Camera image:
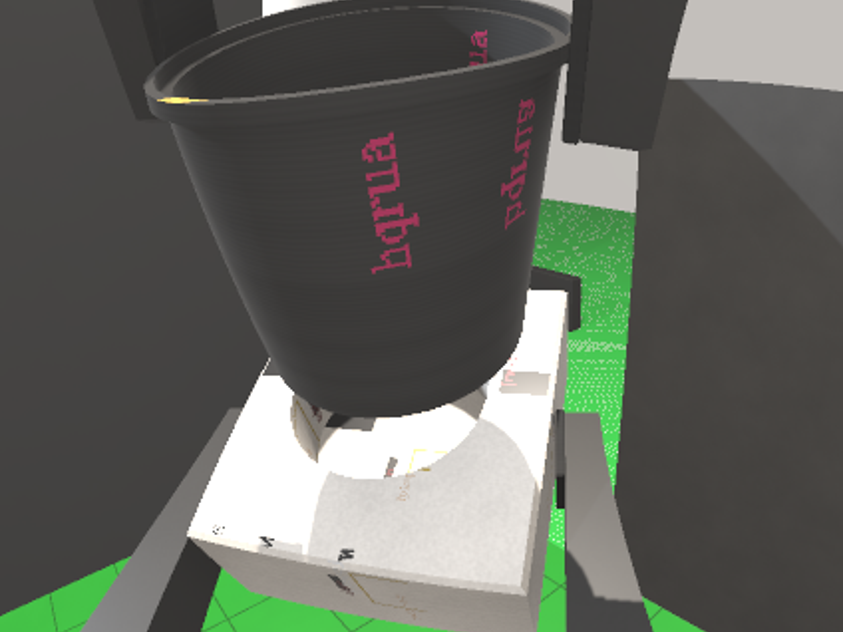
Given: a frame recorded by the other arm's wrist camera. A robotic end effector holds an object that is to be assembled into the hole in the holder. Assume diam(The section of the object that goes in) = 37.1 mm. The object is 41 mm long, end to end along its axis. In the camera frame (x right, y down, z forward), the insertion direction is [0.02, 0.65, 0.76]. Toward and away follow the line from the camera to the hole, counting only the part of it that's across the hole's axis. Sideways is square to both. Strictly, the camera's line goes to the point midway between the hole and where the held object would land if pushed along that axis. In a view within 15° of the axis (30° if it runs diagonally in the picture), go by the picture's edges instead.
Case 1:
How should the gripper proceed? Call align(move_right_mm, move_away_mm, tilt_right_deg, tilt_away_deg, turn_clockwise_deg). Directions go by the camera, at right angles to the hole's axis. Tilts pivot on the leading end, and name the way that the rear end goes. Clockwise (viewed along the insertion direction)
align(-5.0, 12.1, -5, 0, 0)
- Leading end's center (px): x=394, y=317
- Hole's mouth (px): x=386, y=389
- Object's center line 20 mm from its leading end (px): x=376, y=194
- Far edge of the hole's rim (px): x=366, y=325
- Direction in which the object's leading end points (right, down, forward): [-0.06, 0.68, 0.73]
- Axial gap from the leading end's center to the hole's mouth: 26.6 mm
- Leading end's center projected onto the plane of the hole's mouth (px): x=428, y=428
